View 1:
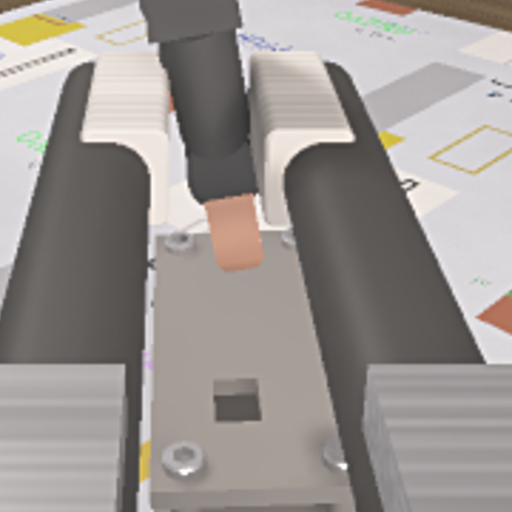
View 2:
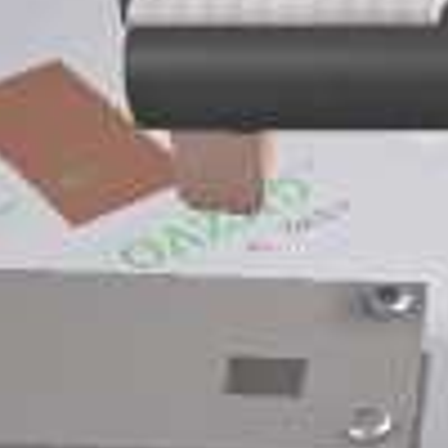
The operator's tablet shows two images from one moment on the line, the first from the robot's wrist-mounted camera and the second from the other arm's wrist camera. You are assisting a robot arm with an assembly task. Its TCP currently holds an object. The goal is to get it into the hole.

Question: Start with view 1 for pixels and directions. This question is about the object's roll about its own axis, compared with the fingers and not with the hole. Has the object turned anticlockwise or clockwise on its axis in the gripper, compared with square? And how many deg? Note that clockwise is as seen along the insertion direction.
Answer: Anticlockwise, 1°
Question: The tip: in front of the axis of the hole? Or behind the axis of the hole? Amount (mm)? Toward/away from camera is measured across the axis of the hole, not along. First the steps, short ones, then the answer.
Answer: View 1: tip at x=240, y=255, hole at x=236, y=399
View 2: tip at x=227, y=198, hole at x=264, y=376
Let g be the gap along the axis, d the offset away from view 1's camera, and s the offset to the right in view 1
s ≈ 1.1 mm
In view 1 it looks 22.5 mm out along the axis: 0.76 g + 0.65 d = 22.5
In view 2 it looks -1.3 mm across the axis (right is positive): -0.95 d + 0.31 s = -1.3
Solving: g = 28.1 mm, d = 1.7 mm
=> Behind, 1.7 mm
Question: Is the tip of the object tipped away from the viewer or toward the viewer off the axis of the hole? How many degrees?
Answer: Away, 6°
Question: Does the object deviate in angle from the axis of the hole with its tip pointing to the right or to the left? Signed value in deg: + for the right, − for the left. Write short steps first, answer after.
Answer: Tip at x=240, y=255
30 mm back along its center line: x=209, y=96
If it were straight, that would be at x=238, y=84
The difference has a component of 28.4 px to the left
At about 6.74 px/mm, that's 28.4 / 6.74 = 4.2 mm
Its back end leans asin(4.2 / 30) = 8° that way, so its tip points to the right
=> 8
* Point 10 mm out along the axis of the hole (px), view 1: x=235, y=352
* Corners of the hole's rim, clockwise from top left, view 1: x=212, y=379, x=257, y=378, x=262, y=421, x=215, y=422
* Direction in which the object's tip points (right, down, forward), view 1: [0.19, 0.85, 0.49]
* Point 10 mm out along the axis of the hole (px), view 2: x=256, y=319
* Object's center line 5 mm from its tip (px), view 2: x=224, y=167
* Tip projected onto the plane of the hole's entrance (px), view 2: x=253, y=370
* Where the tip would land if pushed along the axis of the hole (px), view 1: x=242, y=393
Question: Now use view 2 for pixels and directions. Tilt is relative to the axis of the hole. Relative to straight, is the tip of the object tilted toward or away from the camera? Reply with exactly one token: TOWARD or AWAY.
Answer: AWAY
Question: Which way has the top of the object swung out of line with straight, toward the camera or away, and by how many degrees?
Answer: Toward the camera, 10°
